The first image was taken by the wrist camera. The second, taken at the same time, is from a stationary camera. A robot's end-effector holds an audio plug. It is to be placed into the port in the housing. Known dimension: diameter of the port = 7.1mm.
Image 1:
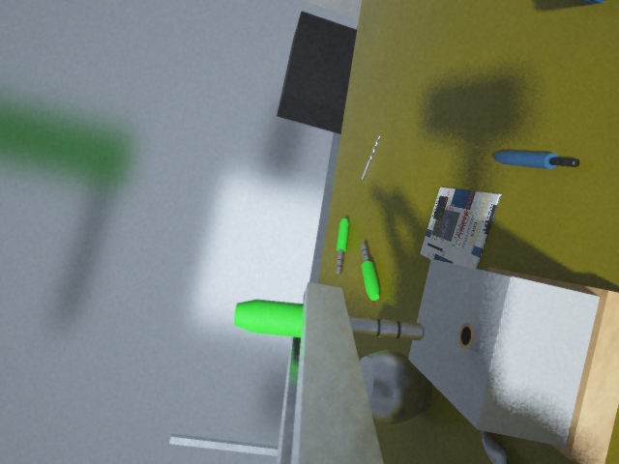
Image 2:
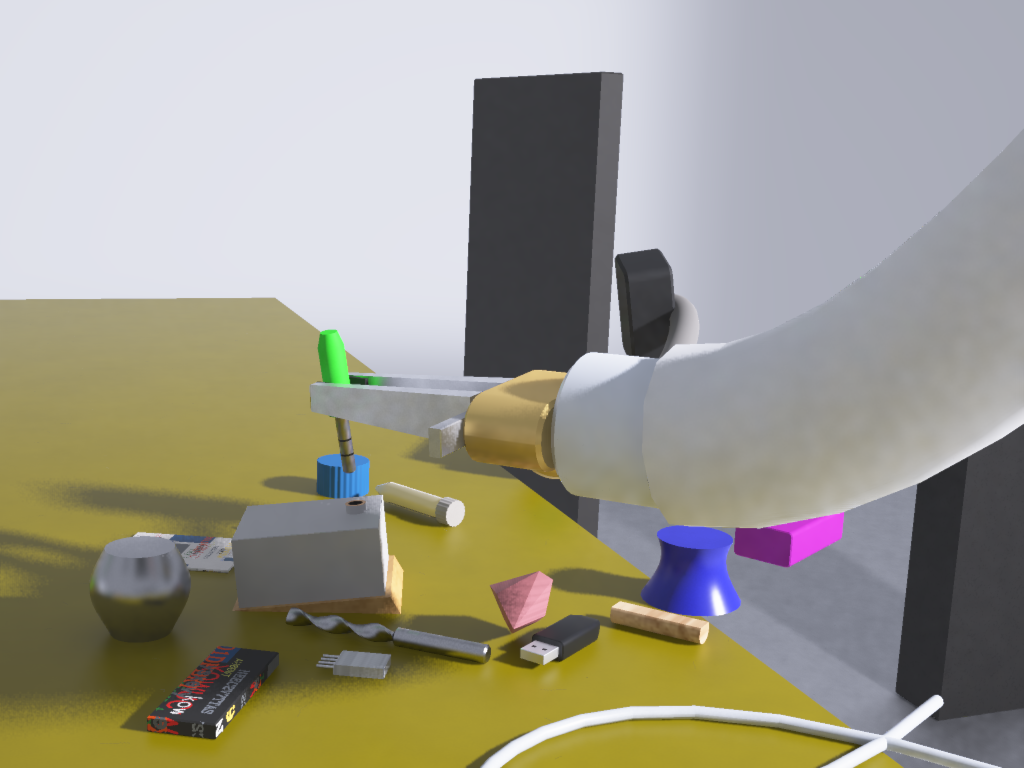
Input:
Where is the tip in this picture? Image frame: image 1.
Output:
(422, 332)
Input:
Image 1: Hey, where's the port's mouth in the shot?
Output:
(466, 335)
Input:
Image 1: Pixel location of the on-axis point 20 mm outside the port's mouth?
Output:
(415, 324)
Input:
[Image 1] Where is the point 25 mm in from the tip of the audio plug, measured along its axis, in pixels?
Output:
(355, 325)
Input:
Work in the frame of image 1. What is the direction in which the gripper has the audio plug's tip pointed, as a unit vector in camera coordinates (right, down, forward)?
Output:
[0.99, 0.10, 0.03]
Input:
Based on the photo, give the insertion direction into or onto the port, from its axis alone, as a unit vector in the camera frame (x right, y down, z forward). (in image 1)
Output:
[0.97, 0.22, 0.07]
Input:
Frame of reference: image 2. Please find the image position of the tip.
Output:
(349, 471)
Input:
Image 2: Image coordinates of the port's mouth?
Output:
(355, 503)
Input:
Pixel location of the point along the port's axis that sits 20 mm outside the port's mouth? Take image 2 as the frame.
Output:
(351, 462)
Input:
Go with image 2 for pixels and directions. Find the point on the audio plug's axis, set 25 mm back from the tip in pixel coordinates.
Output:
(342, 422)
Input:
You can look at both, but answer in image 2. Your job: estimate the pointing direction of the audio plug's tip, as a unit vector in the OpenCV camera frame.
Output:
[0.10, 0.94, 0.32]
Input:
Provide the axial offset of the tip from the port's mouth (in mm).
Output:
16.4
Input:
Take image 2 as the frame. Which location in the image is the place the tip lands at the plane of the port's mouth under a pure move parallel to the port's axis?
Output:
(353, 504)
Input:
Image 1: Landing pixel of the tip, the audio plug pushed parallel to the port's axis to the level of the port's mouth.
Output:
(463, 340)
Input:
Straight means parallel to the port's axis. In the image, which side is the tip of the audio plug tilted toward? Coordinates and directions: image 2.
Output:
Right
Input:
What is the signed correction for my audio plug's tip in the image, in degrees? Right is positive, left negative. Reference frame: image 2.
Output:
-3°
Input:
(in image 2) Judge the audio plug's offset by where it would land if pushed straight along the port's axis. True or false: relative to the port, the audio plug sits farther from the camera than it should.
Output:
False
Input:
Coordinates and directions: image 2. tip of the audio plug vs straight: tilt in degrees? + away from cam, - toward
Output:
+7°
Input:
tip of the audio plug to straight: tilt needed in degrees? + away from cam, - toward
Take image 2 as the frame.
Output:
-7°
